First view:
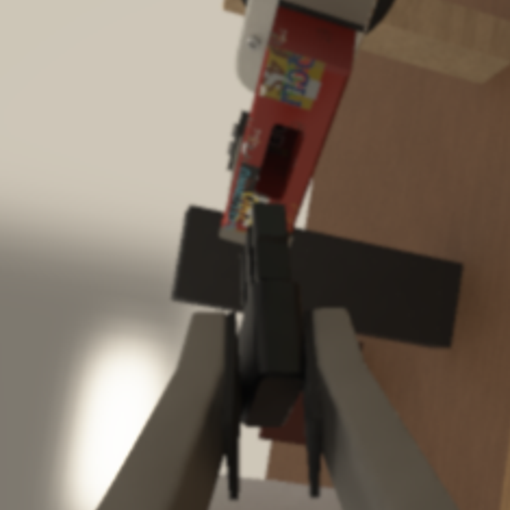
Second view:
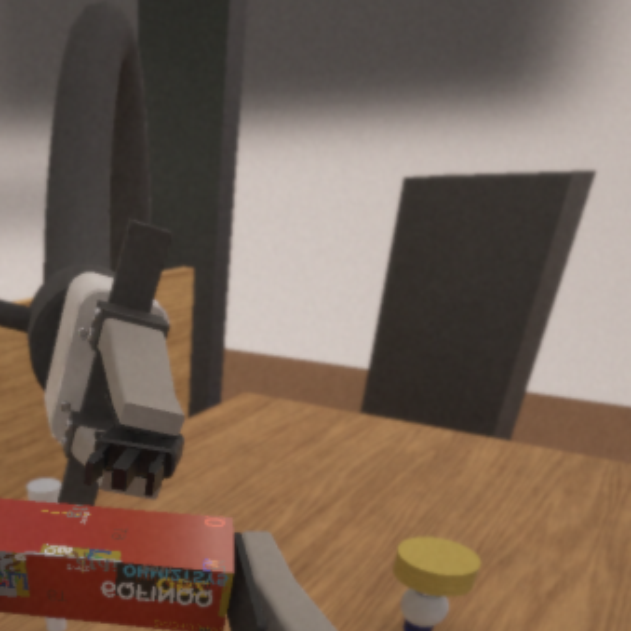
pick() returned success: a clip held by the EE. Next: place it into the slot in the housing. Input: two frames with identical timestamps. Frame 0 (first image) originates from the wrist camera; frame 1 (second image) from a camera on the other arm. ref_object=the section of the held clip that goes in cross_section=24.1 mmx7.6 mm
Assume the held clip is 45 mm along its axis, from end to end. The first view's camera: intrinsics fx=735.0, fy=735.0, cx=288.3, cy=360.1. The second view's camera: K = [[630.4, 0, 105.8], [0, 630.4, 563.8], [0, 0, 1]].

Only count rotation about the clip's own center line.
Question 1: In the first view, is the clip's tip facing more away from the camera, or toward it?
away
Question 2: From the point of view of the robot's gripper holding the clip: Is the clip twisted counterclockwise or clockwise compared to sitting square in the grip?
clockwise
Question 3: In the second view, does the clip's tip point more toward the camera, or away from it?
toward
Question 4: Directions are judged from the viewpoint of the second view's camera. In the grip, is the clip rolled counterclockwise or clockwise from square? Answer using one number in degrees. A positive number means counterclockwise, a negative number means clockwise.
10
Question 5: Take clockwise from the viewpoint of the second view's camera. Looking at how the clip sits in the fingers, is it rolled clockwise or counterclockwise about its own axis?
counterclockwise
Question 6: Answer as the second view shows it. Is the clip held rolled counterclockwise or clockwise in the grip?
counterclockwise
